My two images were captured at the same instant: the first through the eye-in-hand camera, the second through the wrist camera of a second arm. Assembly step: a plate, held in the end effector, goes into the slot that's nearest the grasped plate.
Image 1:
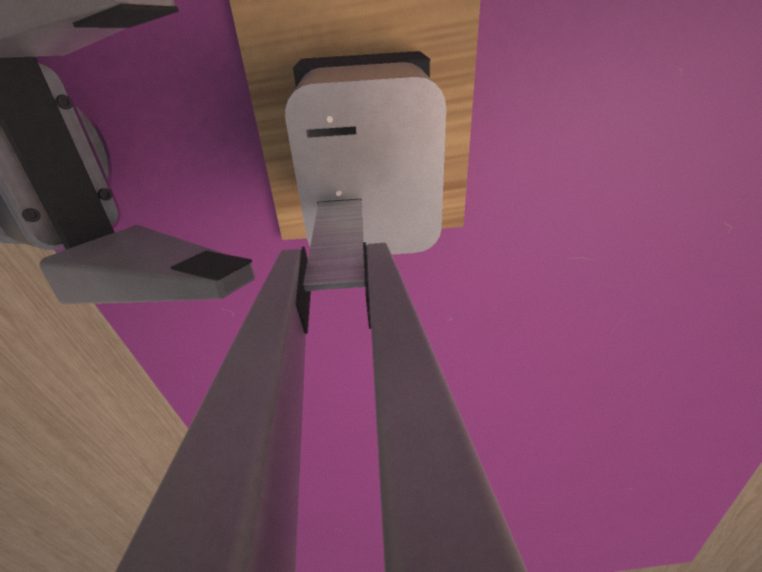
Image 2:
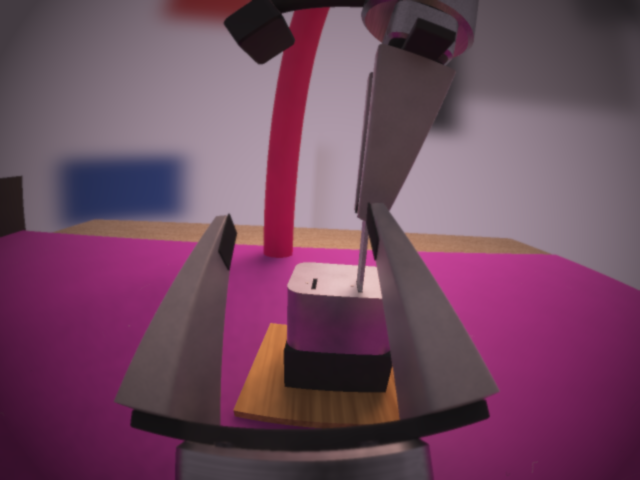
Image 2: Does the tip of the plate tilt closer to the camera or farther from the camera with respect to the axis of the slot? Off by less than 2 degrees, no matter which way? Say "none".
none
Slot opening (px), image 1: [339, 203]
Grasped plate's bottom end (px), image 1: [340, 203]
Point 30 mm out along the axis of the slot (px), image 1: [337, 242]
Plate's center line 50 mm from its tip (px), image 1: [335, 278]
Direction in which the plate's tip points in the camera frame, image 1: [-0.05, -0.58, 0.81]
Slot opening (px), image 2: [359, 286]
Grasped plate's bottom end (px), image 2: [359, 286]
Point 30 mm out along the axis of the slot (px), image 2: [364, 236]
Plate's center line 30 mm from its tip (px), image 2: [364, 236]
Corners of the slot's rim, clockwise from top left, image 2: [356, 281], [360, 281], [362, 292], [358, 292]
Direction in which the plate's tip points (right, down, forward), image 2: [-0.07, 0.97, 0.22]
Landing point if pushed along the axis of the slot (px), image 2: [359, 286]
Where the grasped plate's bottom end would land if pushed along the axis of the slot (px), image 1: [340, 203]
